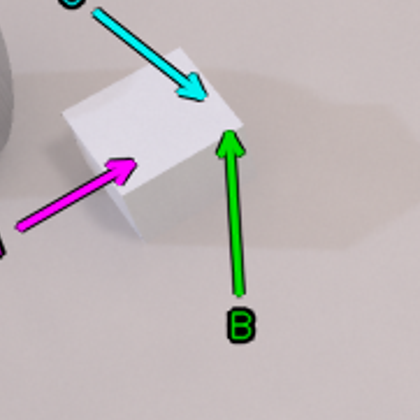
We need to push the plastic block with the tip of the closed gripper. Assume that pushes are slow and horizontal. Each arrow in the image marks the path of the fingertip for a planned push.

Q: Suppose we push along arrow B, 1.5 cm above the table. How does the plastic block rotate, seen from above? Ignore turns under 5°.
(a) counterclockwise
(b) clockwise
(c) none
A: a
